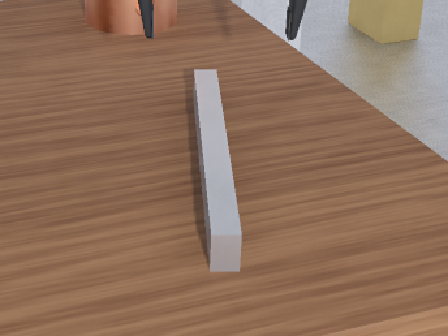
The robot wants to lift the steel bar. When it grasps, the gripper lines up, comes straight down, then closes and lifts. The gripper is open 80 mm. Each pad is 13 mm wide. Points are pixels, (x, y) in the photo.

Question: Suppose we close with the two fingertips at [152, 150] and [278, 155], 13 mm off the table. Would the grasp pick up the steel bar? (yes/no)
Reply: yes
